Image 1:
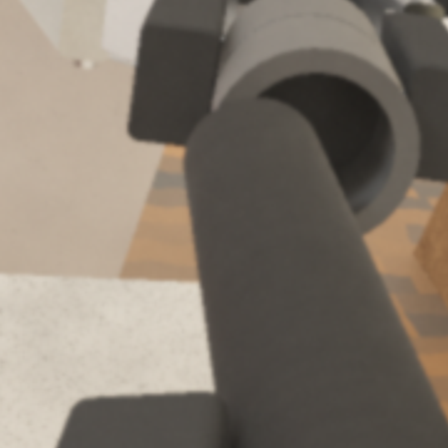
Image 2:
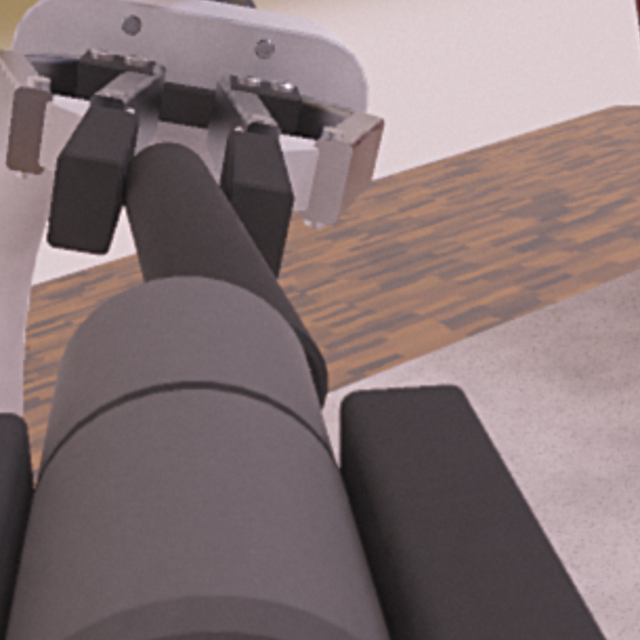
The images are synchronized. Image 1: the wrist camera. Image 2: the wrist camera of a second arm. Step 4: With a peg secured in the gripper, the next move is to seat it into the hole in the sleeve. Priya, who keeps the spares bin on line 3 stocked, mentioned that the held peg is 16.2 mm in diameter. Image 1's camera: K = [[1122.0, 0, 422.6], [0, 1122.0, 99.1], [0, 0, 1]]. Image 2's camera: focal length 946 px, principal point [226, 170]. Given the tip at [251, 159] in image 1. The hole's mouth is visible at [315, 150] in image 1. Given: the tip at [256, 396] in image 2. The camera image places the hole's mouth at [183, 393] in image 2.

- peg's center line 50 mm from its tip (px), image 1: [321, 393]
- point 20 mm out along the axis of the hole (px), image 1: [324, 211]
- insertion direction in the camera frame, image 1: [-0.14, -0.27, 0.95]
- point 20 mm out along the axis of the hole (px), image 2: [179, 304]
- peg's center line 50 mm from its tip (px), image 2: [186, 233]
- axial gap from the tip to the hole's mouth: 1 mm
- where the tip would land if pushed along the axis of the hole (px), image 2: [257, 403]
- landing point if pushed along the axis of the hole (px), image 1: [251, 155]
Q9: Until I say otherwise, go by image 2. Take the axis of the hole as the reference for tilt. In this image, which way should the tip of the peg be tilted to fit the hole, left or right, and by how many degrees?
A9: Left, 7 degrees
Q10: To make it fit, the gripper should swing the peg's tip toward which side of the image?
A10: Left
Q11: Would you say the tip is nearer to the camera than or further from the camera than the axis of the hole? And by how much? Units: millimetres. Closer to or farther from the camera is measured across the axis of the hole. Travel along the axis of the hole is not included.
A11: further, 2 mm
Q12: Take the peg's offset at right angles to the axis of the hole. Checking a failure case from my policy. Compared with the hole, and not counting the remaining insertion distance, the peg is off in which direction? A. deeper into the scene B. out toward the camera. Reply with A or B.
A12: A
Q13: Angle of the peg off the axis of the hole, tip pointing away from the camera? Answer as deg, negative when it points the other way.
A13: -1
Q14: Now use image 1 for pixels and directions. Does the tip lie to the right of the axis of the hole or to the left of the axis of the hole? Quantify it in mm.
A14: left, 8 mm
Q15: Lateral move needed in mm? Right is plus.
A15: 8 mm
